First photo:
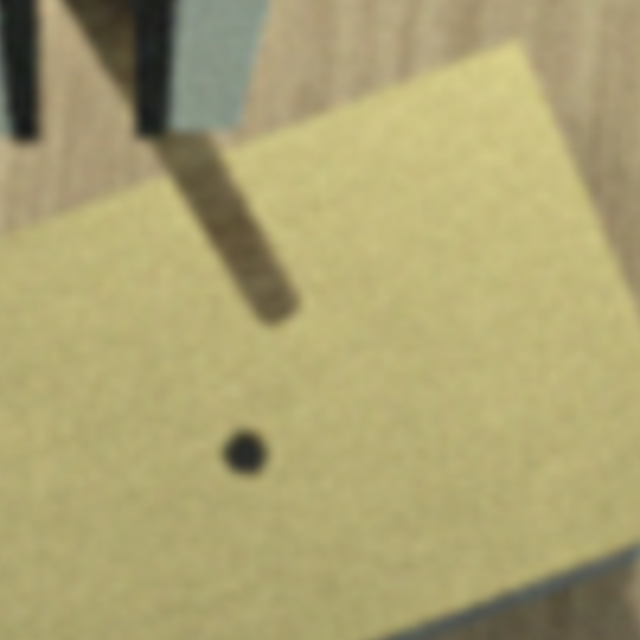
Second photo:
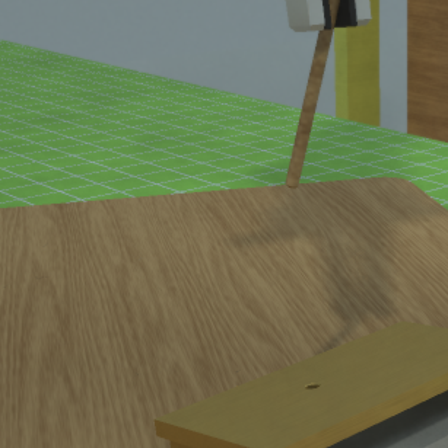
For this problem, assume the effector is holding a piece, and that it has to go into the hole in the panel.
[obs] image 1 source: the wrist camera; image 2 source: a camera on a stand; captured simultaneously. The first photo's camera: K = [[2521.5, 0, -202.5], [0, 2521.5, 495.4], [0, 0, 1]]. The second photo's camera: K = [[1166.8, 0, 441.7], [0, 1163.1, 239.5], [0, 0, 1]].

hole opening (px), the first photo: (246, 452)
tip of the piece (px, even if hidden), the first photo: (276, 305)
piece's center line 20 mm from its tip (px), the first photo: (216, 201)
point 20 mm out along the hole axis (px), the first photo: (258, 419)
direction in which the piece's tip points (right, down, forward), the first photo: [0.39, 0.33, 0.86]
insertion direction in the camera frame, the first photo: [0.12, 0.15, 0.98]
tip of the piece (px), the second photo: (291, 186)
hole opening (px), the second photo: (312, 386)
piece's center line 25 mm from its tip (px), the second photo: (309, 107)
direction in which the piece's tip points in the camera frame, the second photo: [-0.24, 0.94, 0.24]
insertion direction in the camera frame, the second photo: [0.10, 0.97, 0.21]
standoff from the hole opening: 64.3 mm
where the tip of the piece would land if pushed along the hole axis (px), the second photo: (317, 386)
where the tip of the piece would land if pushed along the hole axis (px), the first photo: (235, 440)
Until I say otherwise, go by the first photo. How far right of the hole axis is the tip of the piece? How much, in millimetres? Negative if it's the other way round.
-1.2
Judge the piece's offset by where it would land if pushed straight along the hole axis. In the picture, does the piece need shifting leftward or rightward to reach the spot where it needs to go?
It needs shifting rightward.
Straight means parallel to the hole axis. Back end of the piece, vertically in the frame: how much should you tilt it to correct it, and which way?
11°, down
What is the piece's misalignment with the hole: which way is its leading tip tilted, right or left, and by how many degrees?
Right, 16 degrees
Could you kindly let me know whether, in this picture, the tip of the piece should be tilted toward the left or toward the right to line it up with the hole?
The tip should be tilted toward the left.
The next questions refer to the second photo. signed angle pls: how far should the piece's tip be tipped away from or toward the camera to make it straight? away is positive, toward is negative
-5°
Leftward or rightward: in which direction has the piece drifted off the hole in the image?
Rightward
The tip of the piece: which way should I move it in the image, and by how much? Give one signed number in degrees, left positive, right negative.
-19°
